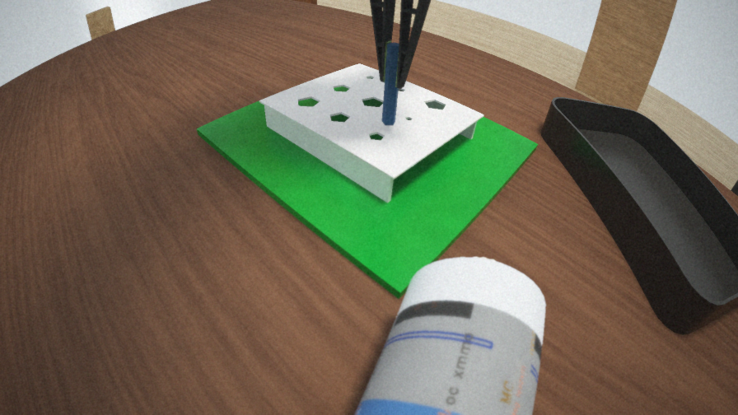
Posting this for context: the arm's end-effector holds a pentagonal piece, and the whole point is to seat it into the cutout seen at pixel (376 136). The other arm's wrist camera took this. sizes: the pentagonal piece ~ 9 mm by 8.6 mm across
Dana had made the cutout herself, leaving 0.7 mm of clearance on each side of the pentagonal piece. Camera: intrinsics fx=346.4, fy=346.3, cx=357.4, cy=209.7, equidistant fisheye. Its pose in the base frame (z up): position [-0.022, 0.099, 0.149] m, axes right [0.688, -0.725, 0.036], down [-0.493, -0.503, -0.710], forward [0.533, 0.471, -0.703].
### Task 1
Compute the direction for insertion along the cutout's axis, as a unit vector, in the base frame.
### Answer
[0.00, 0.00, -1.00]

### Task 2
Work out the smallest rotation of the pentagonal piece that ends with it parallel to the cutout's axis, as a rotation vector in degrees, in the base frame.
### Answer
[1, 0, 0]

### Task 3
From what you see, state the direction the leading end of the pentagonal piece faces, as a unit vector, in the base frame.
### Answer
[0.00, -0.01, -1.00]

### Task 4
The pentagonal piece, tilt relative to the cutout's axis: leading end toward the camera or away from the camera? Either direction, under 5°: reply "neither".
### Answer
neither

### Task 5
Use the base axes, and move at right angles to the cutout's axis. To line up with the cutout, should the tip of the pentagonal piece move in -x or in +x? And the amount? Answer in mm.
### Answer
12 mm -x

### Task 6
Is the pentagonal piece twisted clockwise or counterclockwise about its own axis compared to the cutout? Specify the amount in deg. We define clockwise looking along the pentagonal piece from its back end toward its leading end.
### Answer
Unclear from this view: somewhere between 17° clockwise and 15° counterclockwise. I'd look again from closer, or from another side.

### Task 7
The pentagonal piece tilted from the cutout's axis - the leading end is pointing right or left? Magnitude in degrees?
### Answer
1° right

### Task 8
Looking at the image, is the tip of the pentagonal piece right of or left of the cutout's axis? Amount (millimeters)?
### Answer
7 mm right

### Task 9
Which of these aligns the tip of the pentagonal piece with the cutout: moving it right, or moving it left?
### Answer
left

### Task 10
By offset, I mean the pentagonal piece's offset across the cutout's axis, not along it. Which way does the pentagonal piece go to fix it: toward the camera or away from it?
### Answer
Toward the camera, 10 mm.

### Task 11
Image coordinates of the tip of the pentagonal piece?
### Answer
[388, 123]

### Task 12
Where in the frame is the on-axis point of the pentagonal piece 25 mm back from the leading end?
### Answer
[391, 88]

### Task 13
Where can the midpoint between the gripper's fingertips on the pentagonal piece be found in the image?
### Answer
[391, 84]

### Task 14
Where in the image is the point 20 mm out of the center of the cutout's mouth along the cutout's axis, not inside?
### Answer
[378, 108]

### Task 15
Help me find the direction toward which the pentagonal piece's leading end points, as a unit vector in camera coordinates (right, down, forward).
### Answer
[-0.03, 0.72, 0.70]

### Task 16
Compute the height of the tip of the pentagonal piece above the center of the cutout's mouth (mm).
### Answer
5

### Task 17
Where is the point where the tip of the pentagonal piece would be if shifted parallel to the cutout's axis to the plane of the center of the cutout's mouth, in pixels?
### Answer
[388, 129]
